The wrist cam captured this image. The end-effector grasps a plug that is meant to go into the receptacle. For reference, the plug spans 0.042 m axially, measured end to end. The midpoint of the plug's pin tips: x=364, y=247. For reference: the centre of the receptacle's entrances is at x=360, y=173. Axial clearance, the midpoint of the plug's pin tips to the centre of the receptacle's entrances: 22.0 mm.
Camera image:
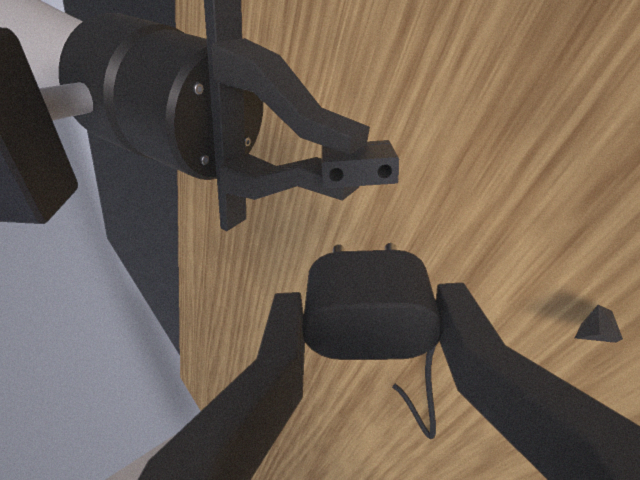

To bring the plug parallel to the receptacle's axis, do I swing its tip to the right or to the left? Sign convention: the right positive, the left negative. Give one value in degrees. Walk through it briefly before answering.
Tip at x=364, y=247
30 mm back along its center line: x=368, y=304
If it were straight, that would be at x=374, y=299
The difference has a component of 6.4 px to the left
At about 3.31 px/mm, that's 6.4 / 3.31 = 1.9 mm
Its rear end leans asin(1.9 / 30) = 4° that way, so its tip points to the right
Final answer: -4
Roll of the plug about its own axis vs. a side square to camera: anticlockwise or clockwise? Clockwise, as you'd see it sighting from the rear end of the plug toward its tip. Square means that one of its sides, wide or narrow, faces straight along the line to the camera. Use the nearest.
clockwise
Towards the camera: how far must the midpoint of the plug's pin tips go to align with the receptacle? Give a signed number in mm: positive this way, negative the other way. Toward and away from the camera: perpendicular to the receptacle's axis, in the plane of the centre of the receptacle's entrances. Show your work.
Tip at x=364, y=247, receptacle at x=360, y=173
Gap along the axis ≈ 22.0 mm
Pushed straight in, it lands at x=359, y=219
Its miss has a component of 45.3 px further from the camera
Scale that way ≈ 2.25 px/mm
Offset = 45.3 / 2.25 = 20.1 mm
Final answer: +20.1
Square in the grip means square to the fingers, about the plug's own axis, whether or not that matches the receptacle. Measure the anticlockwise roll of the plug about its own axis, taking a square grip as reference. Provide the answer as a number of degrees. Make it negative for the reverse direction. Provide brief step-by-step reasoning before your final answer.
Across its tip, its midline runs from x=333, y=248 to x=396, y=246
Square in the fingers, that would run from x=333, y=248 to x=396, y=246
So it's rolled about 0°
Final answer: 0
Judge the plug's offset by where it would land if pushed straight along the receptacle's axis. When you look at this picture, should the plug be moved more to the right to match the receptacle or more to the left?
right
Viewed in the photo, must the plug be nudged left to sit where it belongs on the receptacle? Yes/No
No
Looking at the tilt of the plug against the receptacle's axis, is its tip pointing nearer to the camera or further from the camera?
nearer
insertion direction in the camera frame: [0.00, -0.51, 0.86]
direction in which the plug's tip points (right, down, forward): [0.05, -0.56, 0.83]
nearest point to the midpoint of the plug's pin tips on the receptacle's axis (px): x=366, y=196
